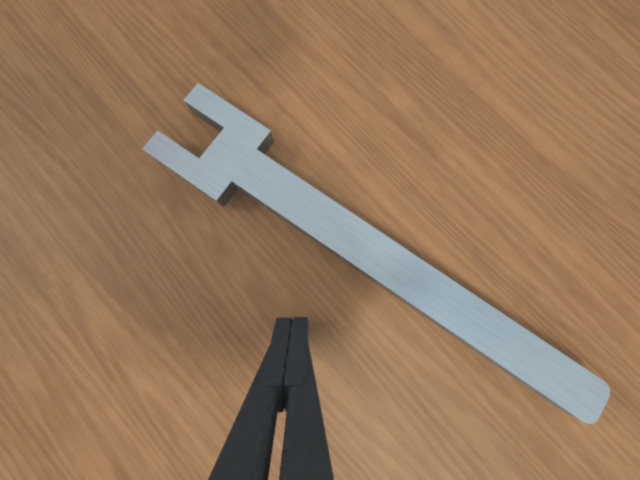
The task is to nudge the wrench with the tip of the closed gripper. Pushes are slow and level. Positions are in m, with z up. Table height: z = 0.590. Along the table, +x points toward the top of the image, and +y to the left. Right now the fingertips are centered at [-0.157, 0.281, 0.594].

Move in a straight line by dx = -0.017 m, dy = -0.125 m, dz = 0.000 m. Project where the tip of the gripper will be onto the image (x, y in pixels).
[613, 374]

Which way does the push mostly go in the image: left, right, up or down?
right

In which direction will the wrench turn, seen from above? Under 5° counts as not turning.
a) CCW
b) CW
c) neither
a
